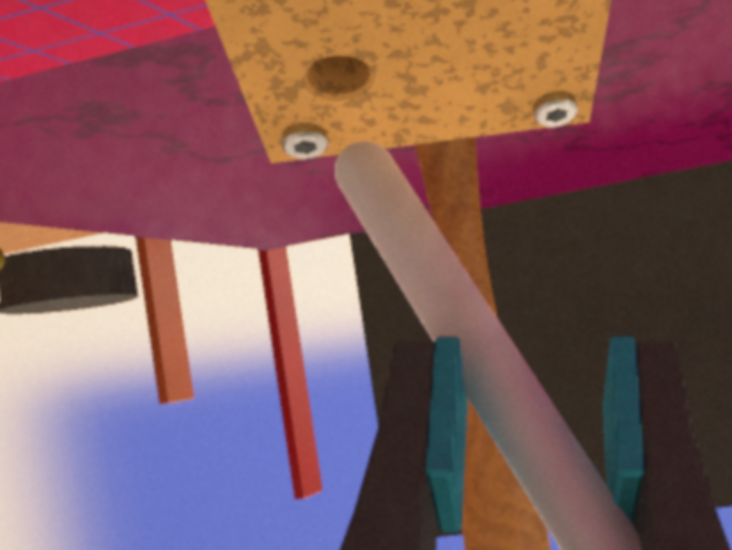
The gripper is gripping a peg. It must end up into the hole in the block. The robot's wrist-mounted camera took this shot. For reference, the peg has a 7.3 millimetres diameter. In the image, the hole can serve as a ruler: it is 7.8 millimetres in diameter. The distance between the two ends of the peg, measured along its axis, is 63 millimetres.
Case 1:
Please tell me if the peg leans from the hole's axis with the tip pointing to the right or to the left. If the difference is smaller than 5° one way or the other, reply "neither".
left

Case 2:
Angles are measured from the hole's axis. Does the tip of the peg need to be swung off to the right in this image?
Yes.

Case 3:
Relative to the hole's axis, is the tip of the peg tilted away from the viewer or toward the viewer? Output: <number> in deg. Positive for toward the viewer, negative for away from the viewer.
-8

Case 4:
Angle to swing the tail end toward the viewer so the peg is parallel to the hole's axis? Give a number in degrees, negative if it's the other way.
-8

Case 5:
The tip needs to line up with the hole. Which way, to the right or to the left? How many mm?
left, 0.5 mm

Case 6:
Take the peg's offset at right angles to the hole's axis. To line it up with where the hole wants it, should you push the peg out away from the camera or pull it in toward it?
Pull in

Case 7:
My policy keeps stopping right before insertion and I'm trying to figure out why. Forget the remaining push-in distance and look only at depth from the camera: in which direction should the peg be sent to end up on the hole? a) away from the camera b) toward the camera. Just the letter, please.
b
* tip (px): (352, 151)
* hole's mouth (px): (339, 78)
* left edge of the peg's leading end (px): (340, 155)
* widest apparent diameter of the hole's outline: 64 px
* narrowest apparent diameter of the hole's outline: 39 px
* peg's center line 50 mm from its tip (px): (565, 489)
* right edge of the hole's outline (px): (370, 76)
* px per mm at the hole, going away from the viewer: 5.1
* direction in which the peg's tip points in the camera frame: [-0.51, -0.76, 0.41]

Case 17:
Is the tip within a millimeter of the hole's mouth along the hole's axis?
no
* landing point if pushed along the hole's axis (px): (345, 95)
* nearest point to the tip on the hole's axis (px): (346, 135)
